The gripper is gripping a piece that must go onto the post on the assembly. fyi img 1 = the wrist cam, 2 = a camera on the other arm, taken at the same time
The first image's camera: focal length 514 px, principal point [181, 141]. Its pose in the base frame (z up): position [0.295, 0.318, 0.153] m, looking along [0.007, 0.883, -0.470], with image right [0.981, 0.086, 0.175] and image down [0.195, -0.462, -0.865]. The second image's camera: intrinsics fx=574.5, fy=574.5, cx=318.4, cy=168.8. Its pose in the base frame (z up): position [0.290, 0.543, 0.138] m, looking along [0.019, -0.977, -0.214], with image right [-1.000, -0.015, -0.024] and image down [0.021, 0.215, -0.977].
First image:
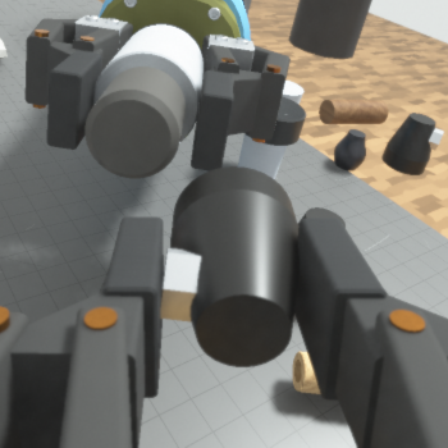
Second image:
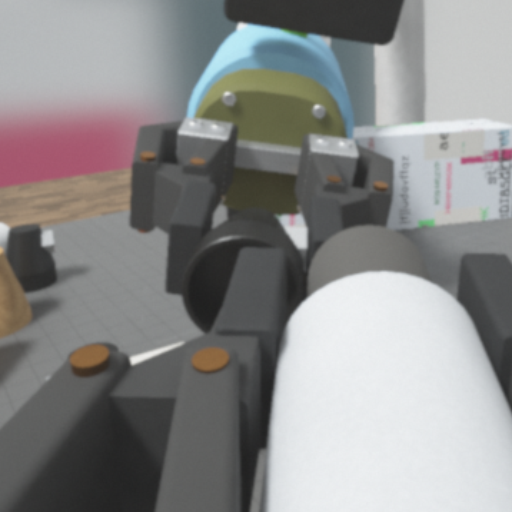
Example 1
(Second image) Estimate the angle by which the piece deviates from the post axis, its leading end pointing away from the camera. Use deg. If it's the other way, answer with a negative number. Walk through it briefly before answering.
Leading end at [242, 293]
30 mm back along its center line: [253, 242]
If it were straight, that would be at [257, 238]
The difference has a component of 4.3 px further from the camera
At about 3.21 px/mm, that's 4.3 / 3.21 = 1.3 mm
Its rear end leans asin(1.3 / 30) = 2° that way, so its leading end points nearer to the camera
Answer: -2
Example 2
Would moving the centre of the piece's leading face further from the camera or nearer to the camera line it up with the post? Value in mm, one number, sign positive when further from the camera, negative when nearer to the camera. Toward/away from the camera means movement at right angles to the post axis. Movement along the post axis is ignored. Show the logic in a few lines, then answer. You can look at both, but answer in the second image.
The second image: leading end at [242, 293], post at [367, 275]
The first image: leading end at [233, 219], post at [130, 138]
Let g be the gap along the axis, d the offset away from the second image's camera, and s the offset to the right in the second image
s ≈ -26.9 mm
In the second image it looks -0.5 mm out along the axis: 0.48 g - 0.85 d - 0.2 s = -0.5
In the first image it looks 8.0 mm out along the axis: 0.4 g + 0.87 d + 0.3 s = 8.0
Solving: g = 11.3 mm, d = 13.3 mm
Answer: -13.3
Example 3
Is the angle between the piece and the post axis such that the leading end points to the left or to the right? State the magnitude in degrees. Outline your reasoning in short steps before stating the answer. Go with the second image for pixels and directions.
Leading end at [242, 293]
30 mm back along its center line: [253, 242]
If it were straight, that would be at [257, 238]
The difference has a component of 3.5 px to the left
At about 3.53 px/mm, that's 3.5 / 3.53 = 1.0 mm
Its rear end leans asin(1.0 / 30) = 2° that way, so its leading end points to the right
Answer: 2° right
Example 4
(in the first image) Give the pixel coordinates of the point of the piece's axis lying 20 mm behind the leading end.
[238, 273]
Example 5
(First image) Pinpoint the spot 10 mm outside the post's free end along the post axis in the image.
[124, 154]
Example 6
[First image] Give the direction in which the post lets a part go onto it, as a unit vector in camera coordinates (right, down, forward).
[0.07, -0.37, 0.93]
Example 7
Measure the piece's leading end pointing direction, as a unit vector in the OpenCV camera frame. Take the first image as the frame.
[0.04, -0.41, 0.91]
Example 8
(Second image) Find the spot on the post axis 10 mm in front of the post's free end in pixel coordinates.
[364, 253]
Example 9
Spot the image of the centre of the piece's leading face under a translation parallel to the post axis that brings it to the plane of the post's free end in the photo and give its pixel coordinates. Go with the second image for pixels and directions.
[235, 321]
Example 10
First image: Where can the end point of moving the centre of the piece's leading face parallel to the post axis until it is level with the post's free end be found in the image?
[231, 196]
